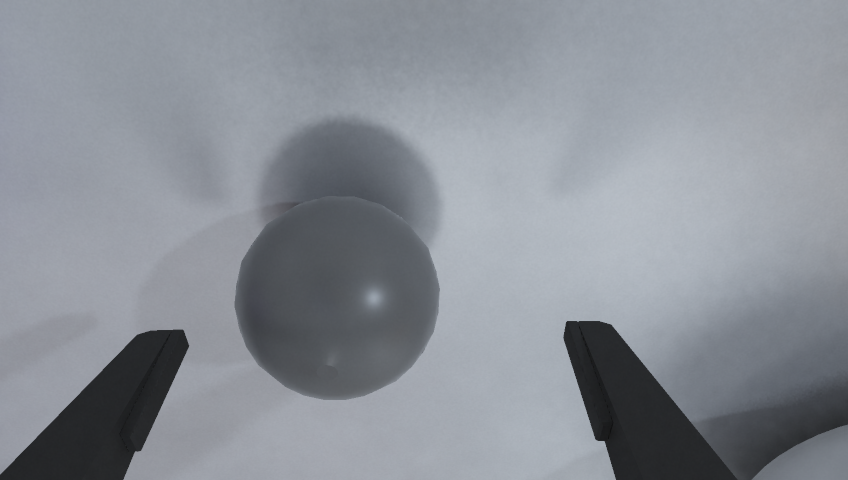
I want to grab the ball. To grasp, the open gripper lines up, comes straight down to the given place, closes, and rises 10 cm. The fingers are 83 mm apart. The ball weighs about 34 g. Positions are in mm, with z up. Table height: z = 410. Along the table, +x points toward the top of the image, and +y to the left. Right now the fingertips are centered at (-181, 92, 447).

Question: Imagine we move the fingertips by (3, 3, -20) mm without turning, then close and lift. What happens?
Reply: It's held firmly, and lifts cleanly.

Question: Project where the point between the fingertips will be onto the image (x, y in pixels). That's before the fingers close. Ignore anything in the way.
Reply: (366, 267)
